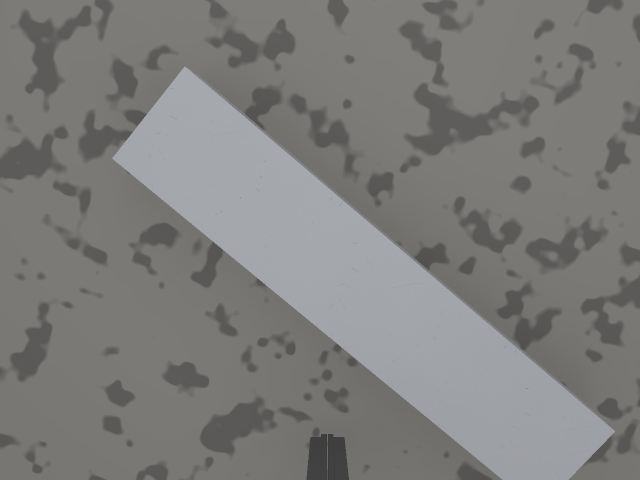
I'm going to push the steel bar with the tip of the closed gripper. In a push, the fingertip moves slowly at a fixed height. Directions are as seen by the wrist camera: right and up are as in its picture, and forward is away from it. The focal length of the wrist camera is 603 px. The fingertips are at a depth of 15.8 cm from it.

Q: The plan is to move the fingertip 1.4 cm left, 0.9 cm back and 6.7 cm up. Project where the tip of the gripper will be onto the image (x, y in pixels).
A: (269, 199)

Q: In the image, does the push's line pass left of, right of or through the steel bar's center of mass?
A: Left of it

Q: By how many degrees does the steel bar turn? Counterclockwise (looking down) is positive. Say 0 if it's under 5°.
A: -16

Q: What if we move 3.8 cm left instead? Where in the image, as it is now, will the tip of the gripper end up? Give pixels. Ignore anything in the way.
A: (181, 456)

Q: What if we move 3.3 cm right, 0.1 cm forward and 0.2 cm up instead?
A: (452, 446)
